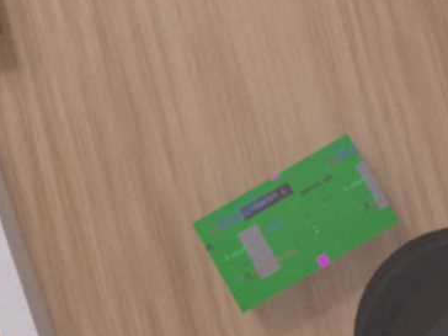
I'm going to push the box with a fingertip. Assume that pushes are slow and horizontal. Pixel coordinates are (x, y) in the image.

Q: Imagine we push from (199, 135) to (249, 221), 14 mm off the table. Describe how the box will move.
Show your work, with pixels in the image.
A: In the image, it goes mostly down.
The center of mass is at (297, 221).
The push's line passes left of the center of mass.
Pushing down, left of the center of mass, turns it counterclockwise.
Answer: It slides, and turns counterclockwise by about 15° (seen from above).
